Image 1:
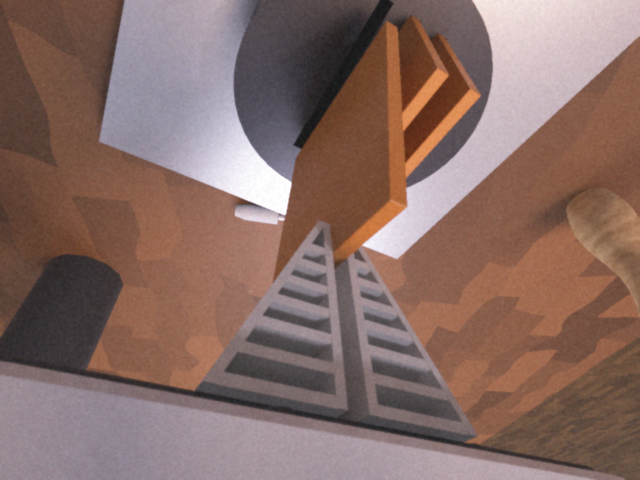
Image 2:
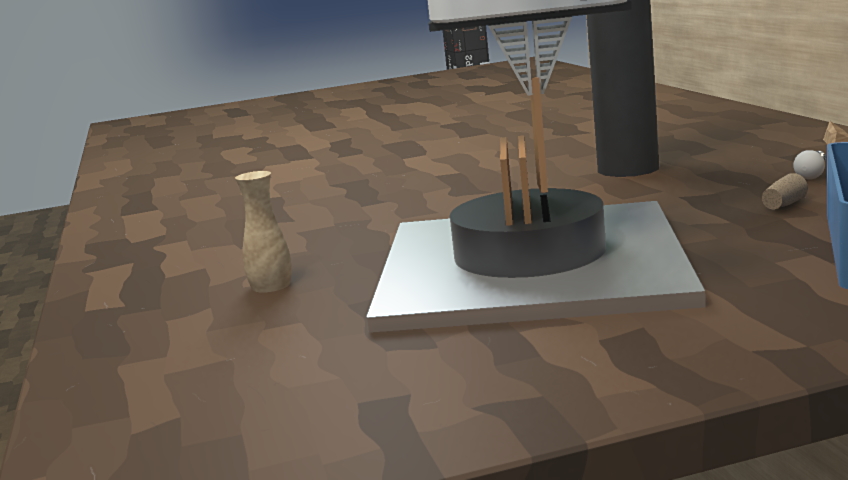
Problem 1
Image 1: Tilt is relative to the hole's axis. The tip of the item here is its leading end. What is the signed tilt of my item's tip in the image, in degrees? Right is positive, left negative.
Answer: 6°

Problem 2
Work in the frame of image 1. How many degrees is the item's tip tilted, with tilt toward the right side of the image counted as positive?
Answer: 6°

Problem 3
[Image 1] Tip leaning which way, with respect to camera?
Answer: Toward the camera.

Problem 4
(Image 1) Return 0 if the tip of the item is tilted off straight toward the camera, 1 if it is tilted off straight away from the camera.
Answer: 0

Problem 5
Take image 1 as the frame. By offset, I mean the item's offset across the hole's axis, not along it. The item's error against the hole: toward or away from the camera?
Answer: Away
